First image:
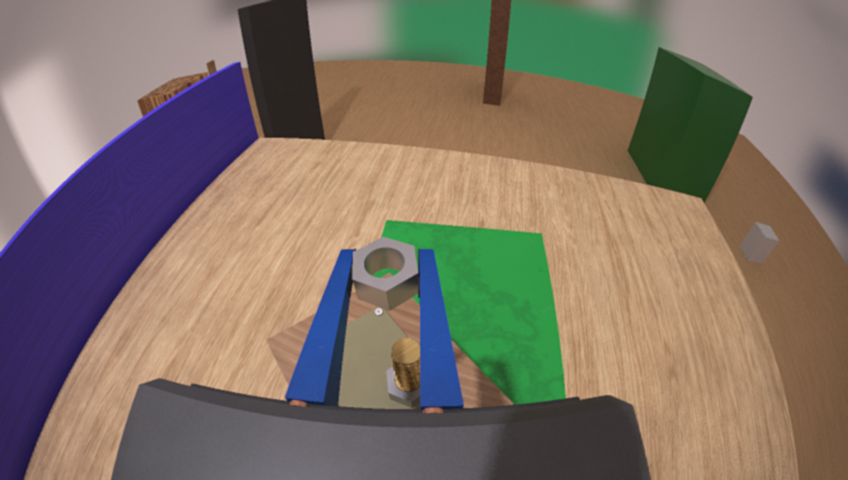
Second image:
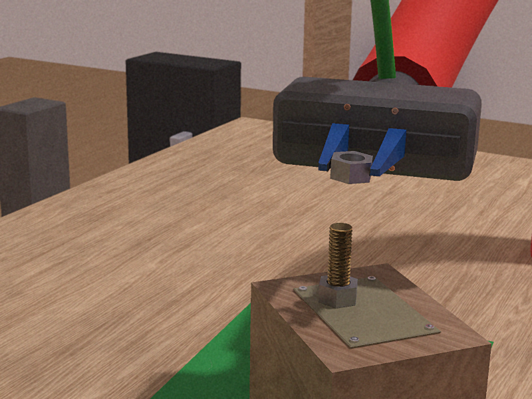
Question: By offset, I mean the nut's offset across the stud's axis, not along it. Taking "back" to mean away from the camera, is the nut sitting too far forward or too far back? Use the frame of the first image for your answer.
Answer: too far back
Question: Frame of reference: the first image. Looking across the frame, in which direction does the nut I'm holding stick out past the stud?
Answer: To the left.
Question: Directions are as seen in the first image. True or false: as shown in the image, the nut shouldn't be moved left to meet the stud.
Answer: True
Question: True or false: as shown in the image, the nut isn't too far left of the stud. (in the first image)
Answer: False
